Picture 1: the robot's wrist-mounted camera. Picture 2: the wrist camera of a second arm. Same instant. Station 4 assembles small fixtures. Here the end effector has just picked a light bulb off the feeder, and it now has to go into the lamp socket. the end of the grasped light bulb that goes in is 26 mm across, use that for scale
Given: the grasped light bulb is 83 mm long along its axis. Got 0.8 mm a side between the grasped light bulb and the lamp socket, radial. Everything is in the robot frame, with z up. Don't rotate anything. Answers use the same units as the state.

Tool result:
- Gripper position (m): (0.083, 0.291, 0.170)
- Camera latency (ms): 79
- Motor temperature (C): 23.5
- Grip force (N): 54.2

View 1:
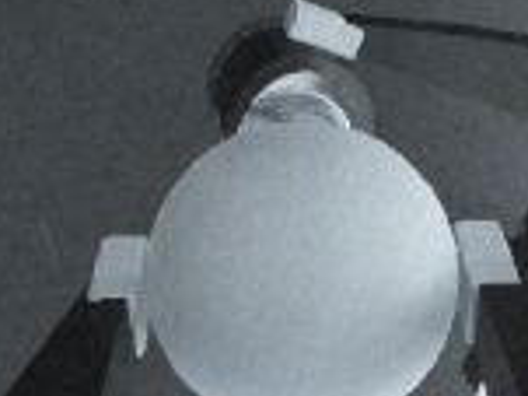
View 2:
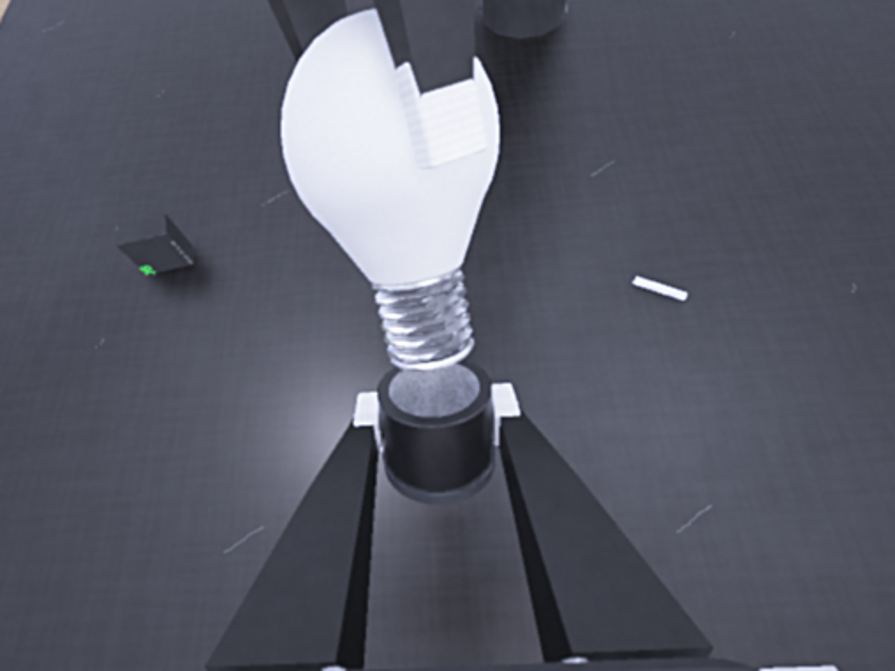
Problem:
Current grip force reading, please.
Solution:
54.2 N
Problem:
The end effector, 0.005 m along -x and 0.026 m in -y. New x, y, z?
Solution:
(0.078, 0.265, 0.170)
